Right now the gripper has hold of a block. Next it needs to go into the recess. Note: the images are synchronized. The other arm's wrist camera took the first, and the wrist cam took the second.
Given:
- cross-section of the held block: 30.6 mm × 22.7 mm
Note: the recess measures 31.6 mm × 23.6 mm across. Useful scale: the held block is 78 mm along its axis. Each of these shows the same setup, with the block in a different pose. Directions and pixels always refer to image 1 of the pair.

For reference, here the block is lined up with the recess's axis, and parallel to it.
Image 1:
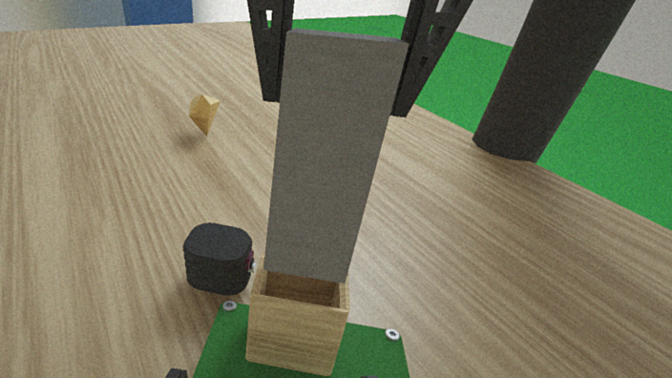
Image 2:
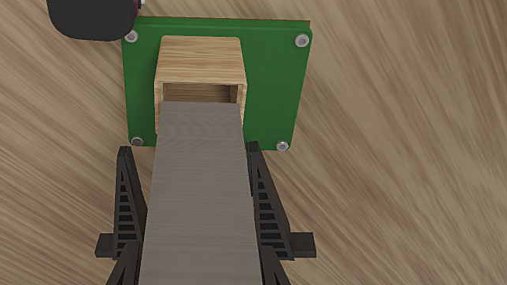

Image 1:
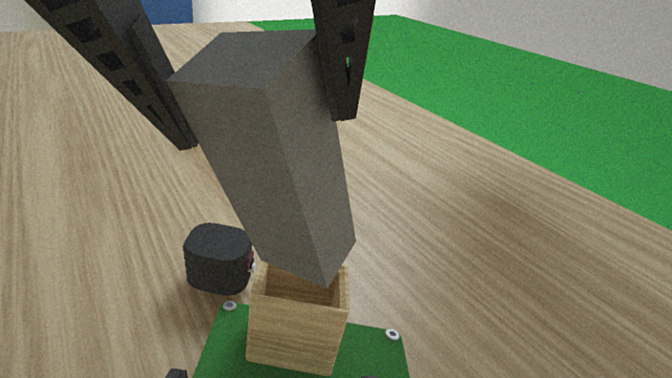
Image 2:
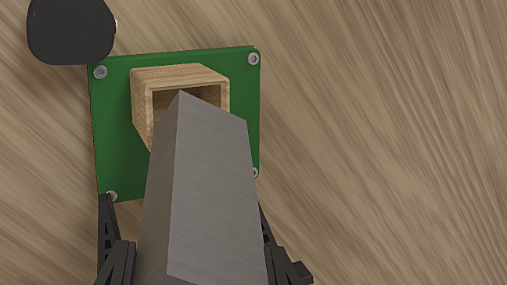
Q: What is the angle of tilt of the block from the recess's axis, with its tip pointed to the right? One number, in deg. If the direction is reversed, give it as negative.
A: 17.3
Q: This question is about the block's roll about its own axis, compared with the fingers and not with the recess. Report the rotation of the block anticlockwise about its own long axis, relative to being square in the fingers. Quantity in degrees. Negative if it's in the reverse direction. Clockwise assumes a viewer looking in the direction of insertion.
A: -27.6
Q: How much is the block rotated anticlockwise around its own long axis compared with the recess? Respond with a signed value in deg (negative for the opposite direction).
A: -27.6
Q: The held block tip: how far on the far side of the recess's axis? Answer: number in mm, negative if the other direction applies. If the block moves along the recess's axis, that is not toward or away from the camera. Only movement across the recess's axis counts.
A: 0
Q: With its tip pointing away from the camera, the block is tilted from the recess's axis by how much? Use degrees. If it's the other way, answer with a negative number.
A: 21.6
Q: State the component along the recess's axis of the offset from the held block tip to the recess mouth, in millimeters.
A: 14

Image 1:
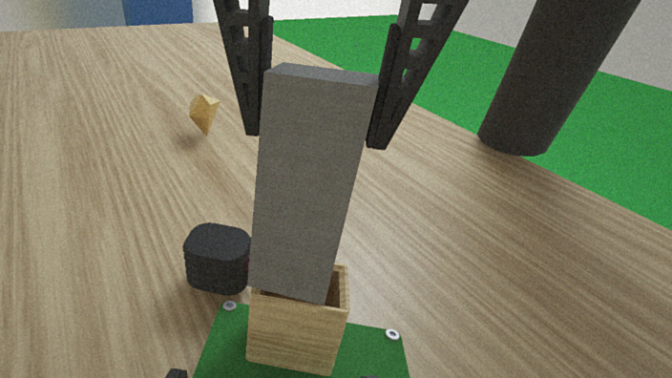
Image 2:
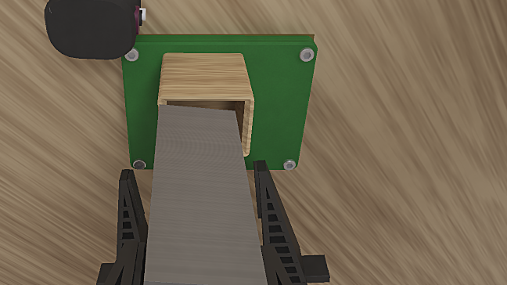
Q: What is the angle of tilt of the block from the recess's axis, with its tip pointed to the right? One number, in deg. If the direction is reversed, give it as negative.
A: -0.5
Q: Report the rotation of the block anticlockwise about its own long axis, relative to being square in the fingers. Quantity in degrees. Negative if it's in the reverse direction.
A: -5.1
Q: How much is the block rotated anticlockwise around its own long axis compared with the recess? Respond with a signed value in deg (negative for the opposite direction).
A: -6.2
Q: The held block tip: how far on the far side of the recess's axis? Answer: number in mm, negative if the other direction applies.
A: -1
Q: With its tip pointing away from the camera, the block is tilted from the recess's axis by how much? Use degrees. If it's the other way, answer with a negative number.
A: 0.4
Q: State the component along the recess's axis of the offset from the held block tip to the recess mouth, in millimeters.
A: 0

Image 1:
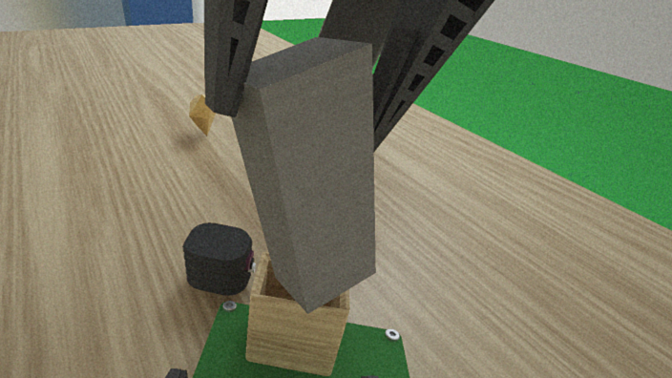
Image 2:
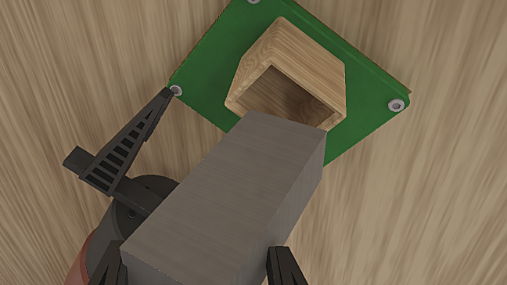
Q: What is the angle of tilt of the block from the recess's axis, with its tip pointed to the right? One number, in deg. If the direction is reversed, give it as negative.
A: 14.5
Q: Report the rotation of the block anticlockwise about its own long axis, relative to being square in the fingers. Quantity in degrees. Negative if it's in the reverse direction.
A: 5.9
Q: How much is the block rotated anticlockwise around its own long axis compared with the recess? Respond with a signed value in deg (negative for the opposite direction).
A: 37.9
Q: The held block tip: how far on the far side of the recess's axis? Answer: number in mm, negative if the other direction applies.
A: -6
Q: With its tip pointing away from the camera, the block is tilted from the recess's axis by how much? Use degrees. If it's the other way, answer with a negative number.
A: 10.4
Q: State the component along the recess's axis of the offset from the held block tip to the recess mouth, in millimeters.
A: 9
